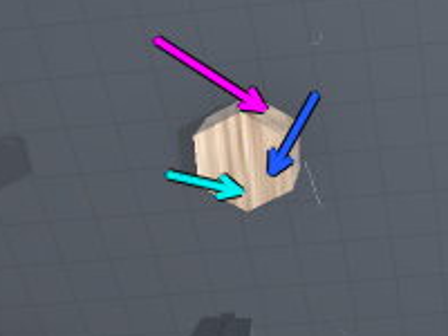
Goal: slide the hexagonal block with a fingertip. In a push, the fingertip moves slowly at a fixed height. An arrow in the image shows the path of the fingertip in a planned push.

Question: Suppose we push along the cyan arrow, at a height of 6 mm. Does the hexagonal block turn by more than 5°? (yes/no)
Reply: yes
